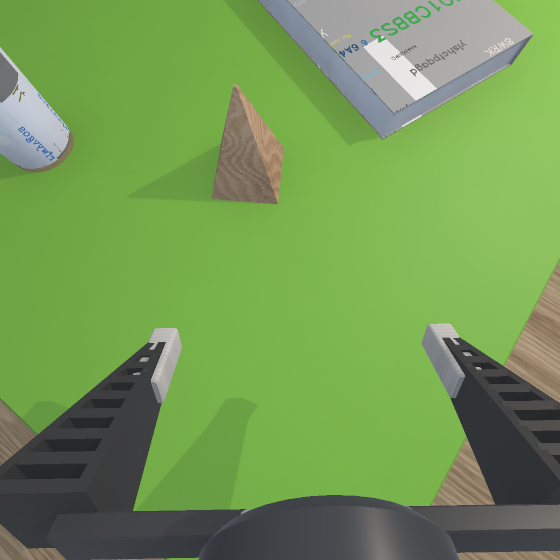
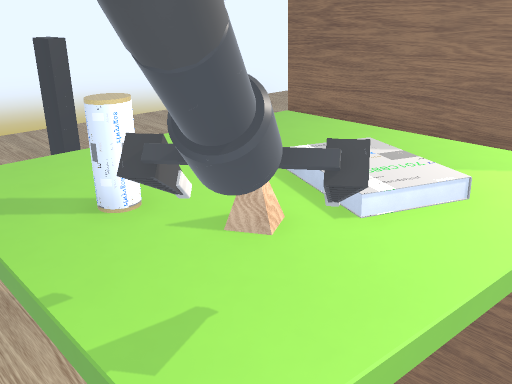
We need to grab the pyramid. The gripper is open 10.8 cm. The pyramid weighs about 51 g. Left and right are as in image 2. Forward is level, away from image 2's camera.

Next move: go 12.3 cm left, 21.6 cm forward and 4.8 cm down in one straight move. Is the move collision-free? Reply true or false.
false
